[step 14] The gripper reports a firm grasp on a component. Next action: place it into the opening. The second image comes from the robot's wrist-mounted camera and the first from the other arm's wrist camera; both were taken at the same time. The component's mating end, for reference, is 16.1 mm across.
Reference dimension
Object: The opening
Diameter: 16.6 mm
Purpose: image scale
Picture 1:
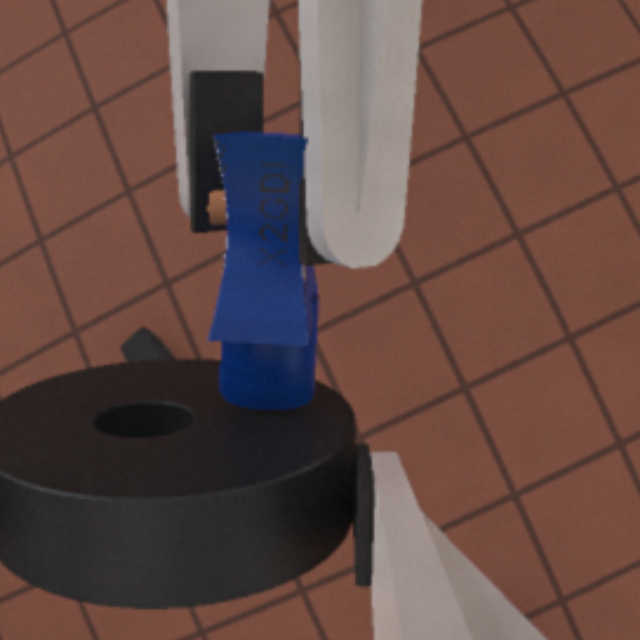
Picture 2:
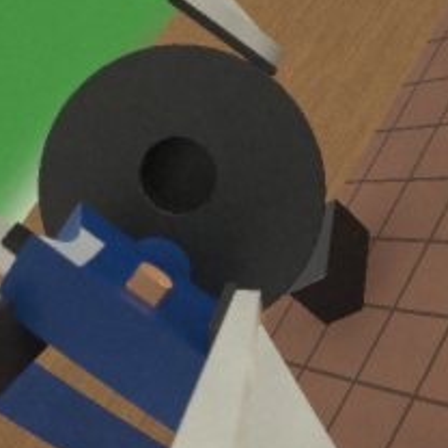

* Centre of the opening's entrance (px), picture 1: [143, 418]
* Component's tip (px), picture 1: [267, 395]
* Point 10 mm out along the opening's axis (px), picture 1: [140, 360]
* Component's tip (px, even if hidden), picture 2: [156, 272]
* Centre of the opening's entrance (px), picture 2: [177, 176]
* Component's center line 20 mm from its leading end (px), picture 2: [138, 299]
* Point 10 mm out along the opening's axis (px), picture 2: [170, 180]
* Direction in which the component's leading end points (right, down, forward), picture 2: [0.01, -0.19, 0.98]
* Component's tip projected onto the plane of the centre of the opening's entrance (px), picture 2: [157, 271]
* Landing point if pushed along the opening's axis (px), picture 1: [267, 403]
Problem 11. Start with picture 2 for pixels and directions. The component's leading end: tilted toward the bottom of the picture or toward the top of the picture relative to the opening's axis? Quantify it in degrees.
2.6 degrees up
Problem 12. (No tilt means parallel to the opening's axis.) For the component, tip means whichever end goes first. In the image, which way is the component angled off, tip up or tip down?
Tip up
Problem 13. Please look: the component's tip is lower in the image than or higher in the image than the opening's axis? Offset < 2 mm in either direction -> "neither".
Lower
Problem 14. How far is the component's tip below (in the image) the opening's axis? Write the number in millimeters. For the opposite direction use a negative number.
21
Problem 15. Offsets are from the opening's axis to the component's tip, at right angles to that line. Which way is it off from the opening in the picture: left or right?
Left
